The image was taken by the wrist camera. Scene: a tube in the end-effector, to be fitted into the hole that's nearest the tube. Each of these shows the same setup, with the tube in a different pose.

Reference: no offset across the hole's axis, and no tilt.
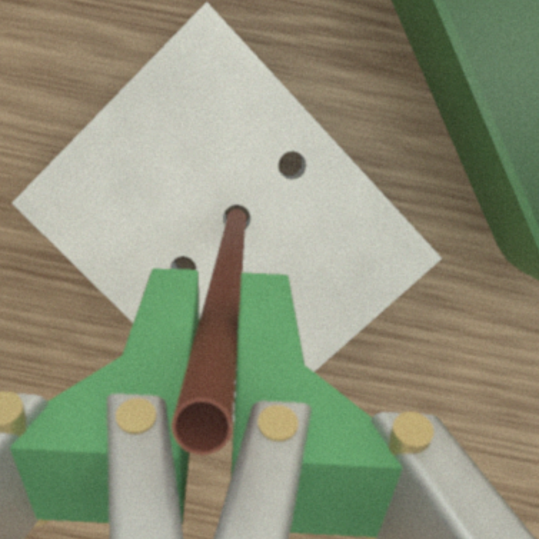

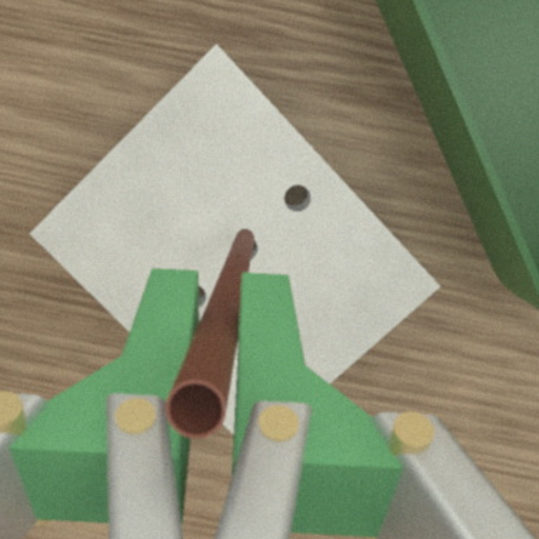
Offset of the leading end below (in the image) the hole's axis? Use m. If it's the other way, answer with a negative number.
-0.005

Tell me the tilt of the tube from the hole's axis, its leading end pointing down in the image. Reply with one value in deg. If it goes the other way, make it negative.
3
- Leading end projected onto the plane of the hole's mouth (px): (245, 233)
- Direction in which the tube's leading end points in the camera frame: [0.05, -0.17, 0.98]

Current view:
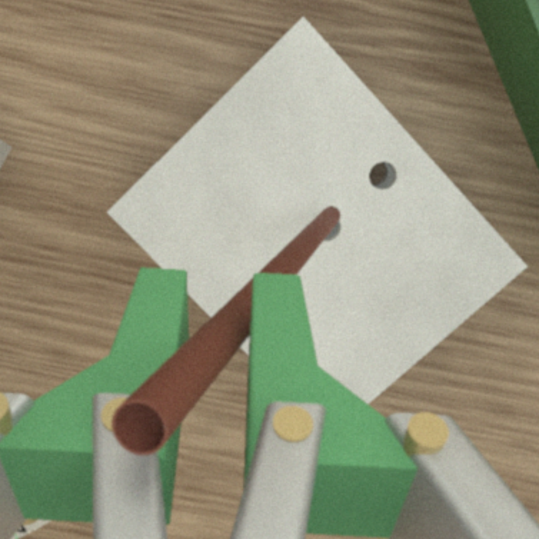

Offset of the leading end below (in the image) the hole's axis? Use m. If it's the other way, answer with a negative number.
-0.005

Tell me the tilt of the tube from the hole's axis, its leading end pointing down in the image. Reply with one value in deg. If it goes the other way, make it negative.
-1
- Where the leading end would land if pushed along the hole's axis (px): (328, 212)
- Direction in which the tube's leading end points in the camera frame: [0.24, -0.22, 0.95]
